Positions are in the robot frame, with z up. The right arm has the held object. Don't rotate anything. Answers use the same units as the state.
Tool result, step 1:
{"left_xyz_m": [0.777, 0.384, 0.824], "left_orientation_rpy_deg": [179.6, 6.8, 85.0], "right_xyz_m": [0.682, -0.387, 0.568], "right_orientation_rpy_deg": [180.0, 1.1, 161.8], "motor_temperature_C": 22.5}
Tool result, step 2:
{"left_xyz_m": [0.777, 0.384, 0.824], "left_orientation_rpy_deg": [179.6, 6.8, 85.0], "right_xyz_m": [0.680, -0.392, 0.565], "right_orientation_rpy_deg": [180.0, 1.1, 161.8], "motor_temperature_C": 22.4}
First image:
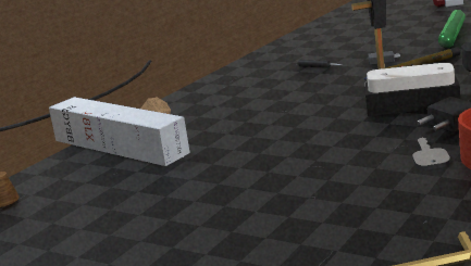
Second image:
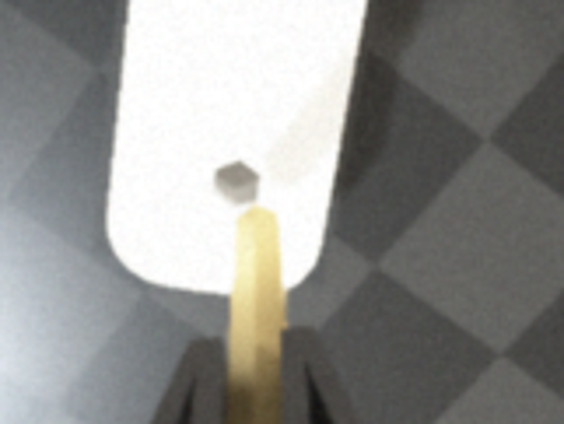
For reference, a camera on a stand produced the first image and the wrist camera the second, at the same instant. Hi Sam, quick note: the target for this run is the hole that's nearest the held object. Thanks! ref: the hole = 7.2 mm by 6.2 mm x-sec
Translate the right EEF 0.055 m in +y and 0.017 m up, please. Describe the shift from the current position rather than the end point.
[0.000, 0.055, 0.017]

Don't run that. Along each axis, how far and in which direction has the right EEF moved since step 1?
[-0.002, -0.005, -0.003]
